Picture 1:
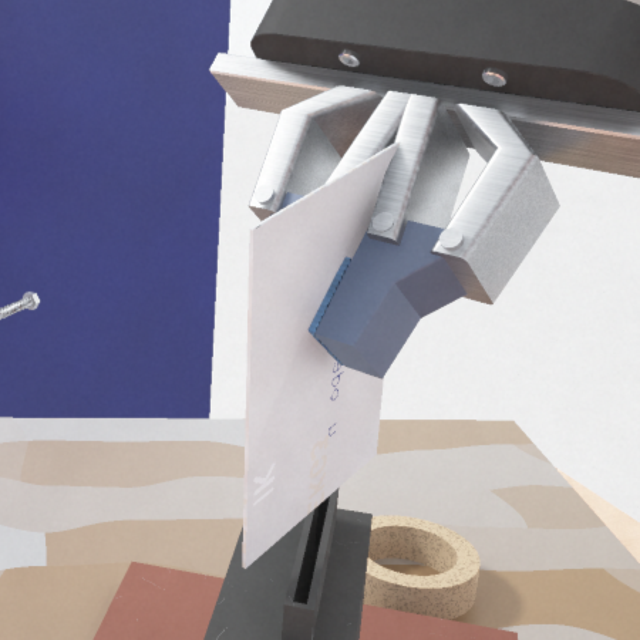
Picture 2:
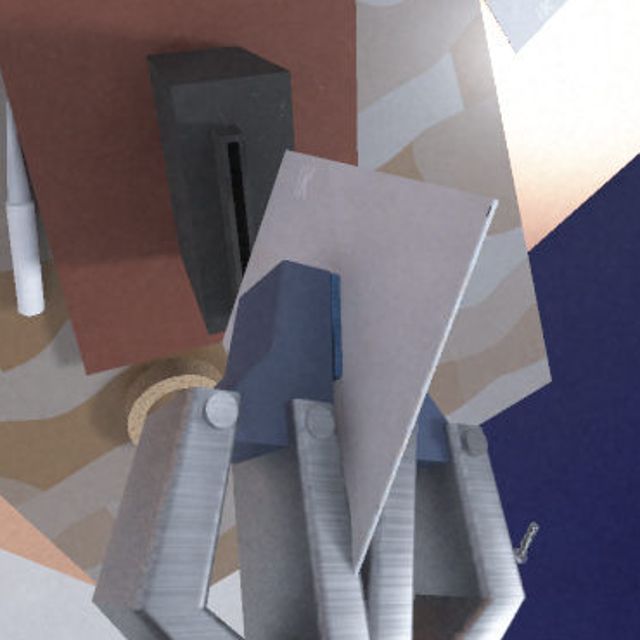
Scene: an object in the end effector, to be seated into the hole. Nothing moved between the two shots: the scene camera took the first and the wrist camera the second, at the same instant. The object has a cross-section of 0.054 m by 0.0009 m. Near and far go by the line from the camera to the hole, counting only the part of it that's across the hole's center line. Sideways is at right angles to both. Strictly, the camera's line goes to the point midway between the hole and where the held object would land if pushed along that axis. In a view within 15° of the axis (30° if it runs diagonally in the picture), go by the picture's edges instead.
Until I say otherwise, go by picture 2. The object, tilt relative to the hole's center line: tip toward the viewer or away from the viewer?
Away

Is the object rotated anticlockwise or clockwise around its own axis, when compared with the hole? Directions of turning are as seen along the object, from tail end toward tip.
Clockwise

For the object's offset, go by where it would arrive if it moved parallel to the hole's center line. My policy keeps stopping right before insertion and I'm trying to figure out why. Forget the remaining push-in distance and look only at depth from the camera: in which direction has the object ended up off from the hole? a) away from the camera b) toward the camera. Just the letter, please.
b

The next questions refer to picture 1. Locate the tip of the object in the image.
(313, 508)

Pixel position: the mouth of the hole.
(314, 539)

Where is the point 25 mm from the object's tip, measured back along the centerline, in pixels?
(318, 424)

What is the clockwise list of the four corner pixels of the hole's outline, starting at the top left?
(320, 484), (332, 486), (307, 604), (292, 601)

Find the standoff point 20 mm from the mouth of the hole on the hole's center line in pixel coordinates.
(320, 465)

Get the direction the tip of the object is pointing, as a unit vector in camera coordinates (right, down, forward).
[0.07, 0.86, 0.50]

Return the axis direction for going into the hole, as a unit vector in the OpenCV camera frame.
[0.00, 0.94, 0.33]

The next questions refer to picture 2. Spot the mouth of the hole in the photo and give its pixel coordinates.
(243, 240)

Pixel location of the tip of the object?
(254, 248)

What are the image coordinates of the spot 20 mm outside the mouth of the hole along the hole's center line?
(263, 272)

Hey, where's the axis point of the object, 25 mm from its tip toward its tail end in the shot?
(281, 273)

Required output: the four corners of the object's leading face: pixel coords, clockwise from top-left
(283, 154), (287, 155), (226, 338), (223, 337)

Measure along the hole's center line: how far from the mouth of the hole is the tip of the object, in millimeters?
9.2 mm

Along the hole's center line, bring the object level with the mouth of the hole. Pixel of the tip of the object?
(245, 234)

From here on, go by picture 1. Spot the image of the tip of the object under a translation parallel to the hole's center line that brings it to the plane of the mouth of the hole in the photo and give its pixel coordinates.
(310, 541)
